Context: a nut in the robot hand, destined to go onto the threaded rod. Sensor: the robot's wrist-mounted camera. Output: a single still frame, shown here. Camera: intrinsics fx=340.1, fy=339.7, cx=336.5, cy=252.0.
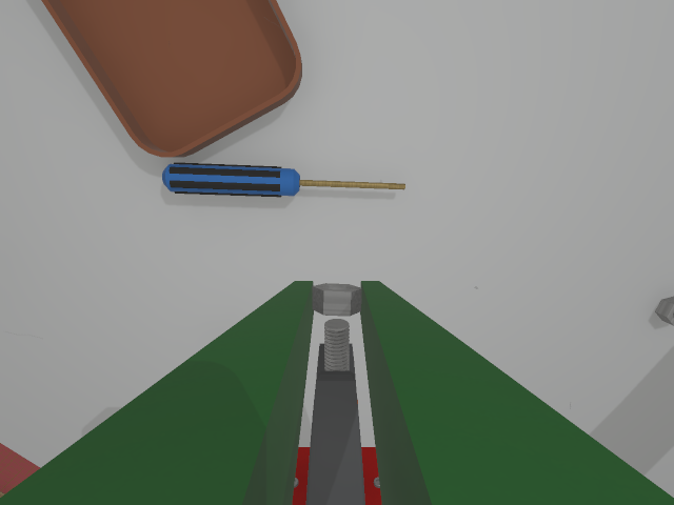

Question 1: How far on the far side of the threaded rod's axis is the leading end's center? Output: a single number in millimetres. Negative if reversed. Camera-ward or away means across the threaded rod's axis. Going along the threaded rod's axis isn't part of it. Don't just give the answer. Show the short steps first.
Leading end at (336, 310), threaded rod at (336, 323)
Gap along the axis ≈ 8.2 mm
Pushed straight on, it lands at (336, 330)
Its miss has a component of 7.2 px nearer to the camera
Scale that way ≈ 1.21 px/mm
Offset = 7.2 / 1.21 = 6.0 mm
So: -6.0
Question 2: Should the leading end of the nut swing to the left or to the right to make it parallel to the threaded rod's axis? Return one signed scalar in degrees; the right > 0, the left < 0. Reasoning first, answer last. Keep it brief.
Leading end at (336, 310)
10 mm back along its center line: (337, 283)
If it were straight, that would be at (336, 284)
The difference has a component of 1.2 px to the right
At about 2.78 px/mm, that's 1.2 / 2.78 = 0.4 mm
Its tail end leans asin(0.4 / 10) = 2° that way, so its leading end points to the left
So: 2
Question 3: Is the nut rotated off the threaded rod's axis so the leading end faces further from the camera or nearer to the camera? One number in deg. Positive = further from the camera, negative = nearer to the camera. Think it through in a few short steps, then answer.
Leading end at (336, 310)
10 mm back along its center line: (337, 283)
If it were straight, that would be at (336, 284)
The difference has a component of 1.6 px further from the camera
At about 0.93 px/mm, that's 1.6 / 0.93 = 1.7 mm
Its tail end leans asin(1.7 / 10) = 10° that way, so its leading end points nearer to the camera
So: -10
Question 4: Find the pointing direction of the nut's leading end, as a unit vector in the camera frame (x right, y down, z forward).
[-0.04, 1.00, 0.07]
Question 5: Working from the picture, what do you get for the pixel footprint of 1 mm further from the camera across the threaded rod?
1.2
